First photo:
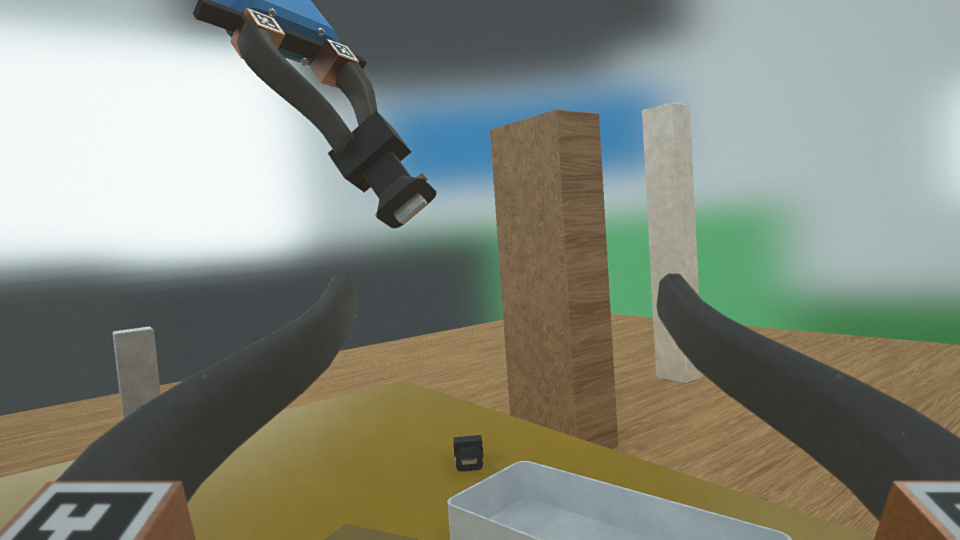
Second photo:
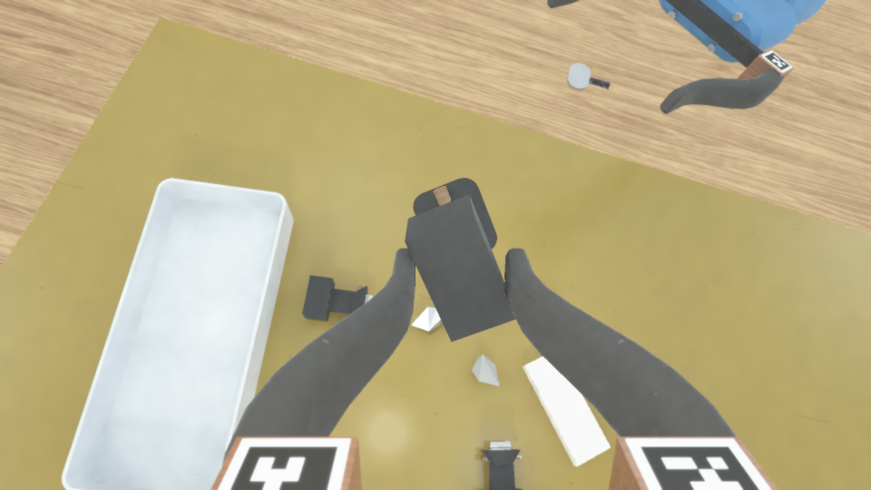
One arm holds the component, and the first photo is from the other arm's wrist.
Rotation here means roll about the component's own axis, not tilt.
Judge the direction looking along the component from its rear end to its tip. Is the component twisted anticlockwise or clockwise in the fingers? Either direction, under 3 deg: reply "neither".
Anticlockwise
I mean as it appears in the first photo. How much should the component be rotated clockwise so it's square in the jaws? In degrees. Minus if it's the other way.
-22
